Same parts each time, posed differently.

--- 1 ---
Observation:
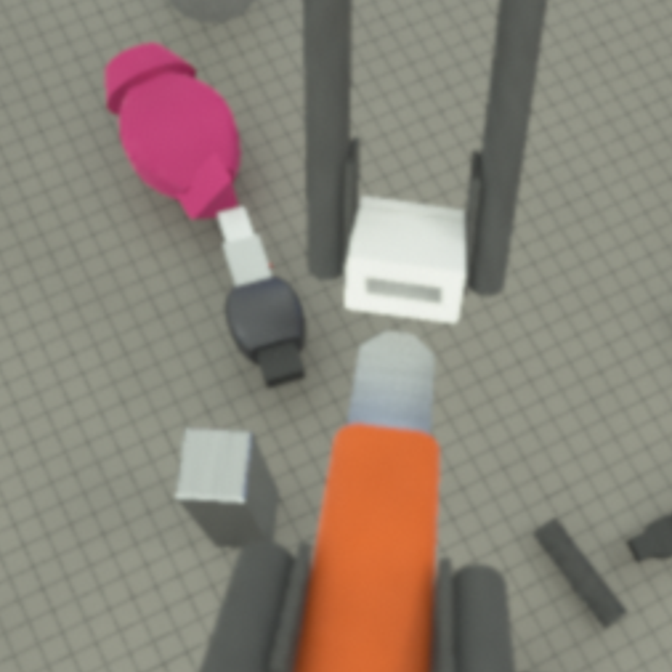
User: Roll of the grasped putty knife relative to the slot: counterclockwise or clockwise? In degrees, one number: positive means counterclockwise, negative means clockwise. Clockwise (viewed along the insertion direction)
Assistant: 0
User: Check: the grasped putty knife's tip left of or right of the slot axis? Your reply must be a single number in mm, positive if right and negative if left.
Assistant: 0
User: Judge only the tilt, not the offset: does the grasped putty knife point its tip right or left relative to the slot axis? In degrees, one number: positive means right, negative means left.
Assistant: 0
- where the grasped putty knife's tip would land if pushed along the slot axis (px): (404, 290)

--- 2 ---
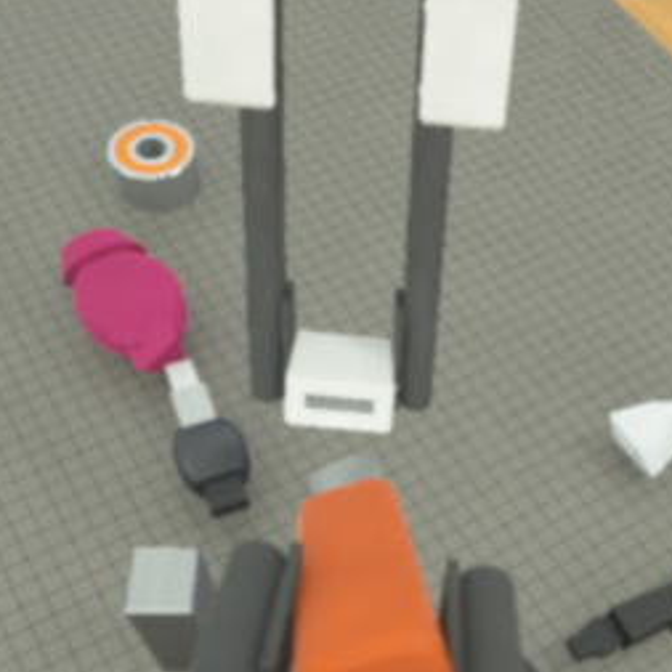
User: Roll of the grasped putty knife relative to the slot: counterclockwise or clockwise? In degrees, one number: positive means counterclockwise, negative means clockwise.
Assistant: +22
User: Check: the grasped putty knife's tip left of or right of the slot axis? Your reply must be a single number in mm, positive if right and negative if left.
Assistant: +2
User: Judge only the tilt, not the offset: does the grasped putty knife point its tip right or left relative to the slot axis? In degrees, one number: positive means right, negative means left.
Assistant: -3
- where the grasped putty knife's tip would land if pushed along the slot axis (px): (346, 421)

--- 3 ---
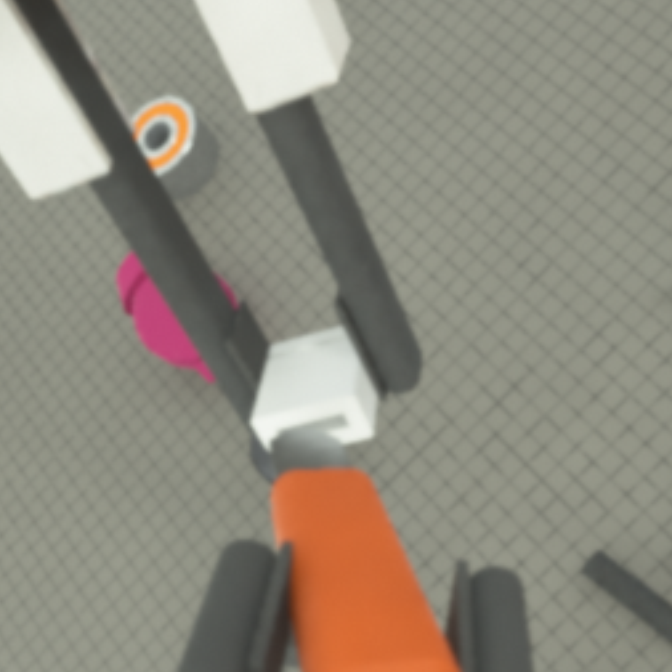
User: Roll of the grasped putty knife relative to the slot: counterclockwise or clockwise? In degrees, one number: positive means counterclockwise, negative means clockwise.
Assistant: -24
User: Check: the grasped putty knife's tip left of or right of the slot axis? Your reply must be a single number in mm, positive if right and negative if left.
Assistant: -3
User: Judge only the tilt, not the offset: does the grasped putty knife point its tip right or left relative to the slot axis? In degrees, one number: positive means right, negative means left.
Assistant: -10
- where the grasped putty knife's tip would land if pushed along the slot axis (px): (304, 412)

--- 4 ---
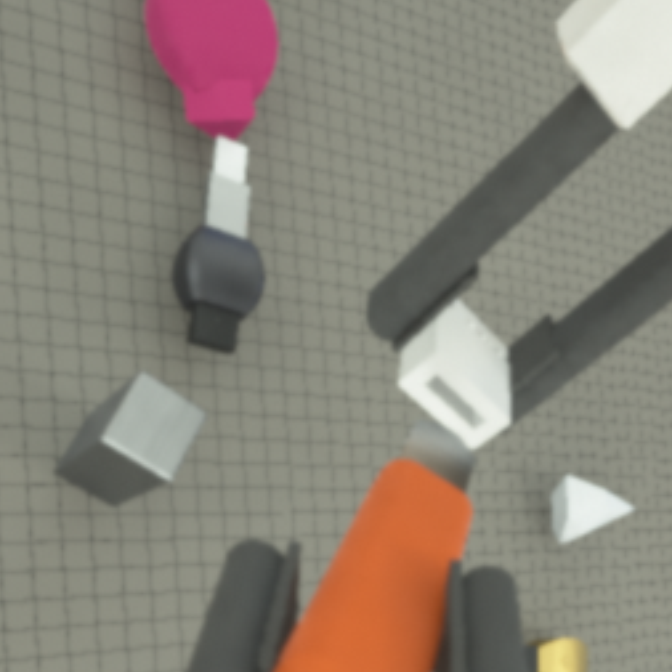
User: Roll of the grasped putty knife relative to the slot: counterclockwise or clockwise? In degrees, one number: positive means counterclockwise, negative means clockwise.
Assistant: +16
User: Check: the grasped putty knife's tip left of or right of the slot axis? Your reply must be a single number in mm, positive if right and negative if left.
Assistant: -1
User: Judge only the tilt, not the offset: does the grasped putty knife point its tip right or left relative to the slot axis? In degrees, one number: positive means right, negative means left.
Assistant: +7
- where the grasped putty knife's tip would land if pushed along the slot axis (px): (449, 406)

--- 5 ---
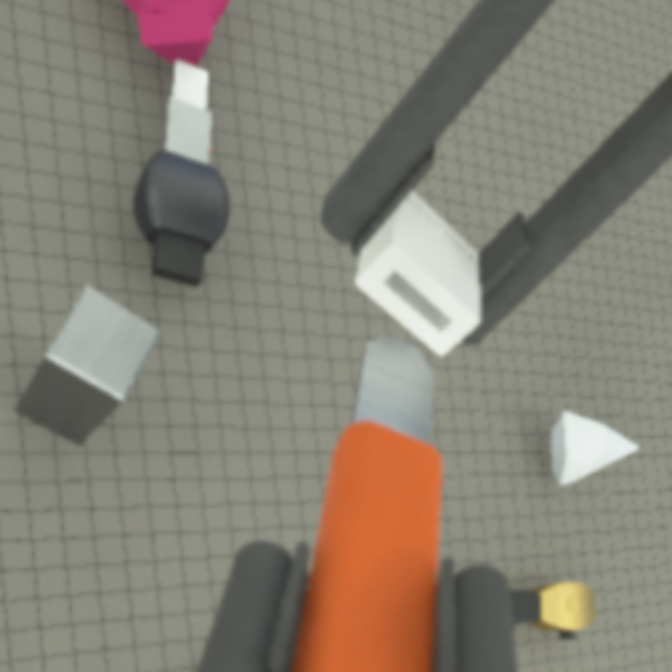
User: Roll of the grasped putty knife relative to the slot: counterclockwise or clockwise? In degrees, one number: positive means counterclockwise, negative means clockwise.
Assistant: +17
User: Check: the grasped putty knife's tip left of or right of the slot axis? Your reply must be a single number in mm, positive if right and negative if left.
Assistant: -3
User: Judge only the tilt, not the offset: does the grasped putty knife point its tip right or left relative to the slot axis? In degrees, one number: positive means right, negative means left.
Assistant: 0
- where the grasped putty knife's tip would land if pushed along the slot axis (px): (404, 315)
